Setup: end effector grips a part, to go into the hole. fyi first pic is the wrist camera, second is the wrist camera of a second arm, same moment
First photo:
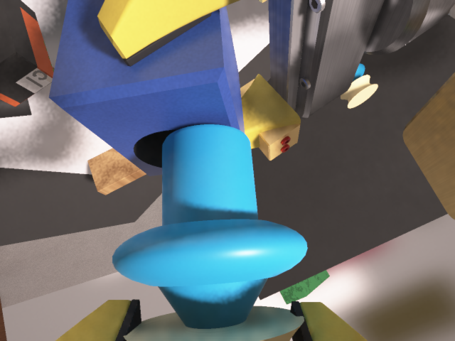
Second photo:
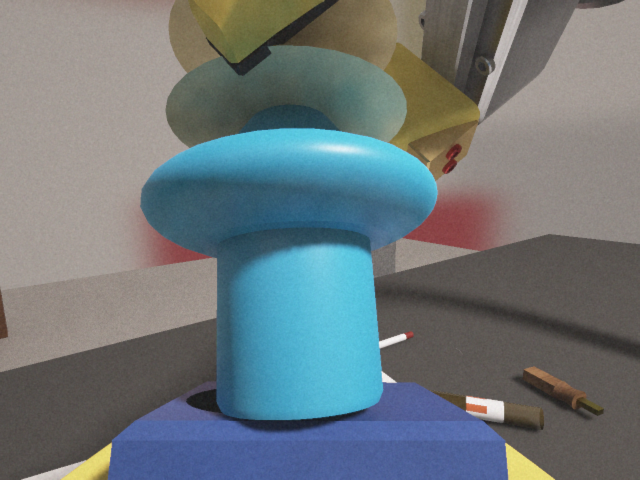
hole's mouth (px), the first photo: [181, 152]
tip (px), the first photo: [206, 143]
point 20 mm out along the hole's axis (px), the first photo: [182, 210]
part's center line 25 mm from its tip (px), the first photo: [210, 224]
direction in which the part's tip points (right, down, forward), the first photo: [-0.07, -0.95, 0.30]
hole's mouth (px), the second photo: [271, 396]
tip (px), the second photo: [301, 401]
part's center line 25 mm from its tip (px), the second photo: [294, 252]
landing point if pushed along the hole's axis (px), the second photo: [301, 407]
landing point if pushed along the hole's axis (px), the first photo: [206, 140]
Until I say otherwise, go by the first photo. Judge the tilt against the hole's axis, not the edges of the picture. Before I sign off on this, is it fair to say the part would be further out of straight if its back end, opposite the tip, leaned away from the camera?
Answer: Yes
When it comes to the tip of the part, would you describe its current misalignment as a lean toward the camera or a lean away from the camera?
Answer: Toward
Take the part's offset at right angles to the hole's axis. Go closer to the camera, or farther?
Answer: Farther.
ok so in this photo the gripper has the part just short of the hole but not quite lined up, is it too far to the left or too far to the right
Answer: too far to the right
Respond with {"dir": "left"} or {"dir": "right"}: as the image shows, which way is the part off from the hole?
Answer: {"dir": "right"}
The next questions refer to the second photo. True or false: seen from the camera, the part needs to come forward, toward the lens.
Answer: False
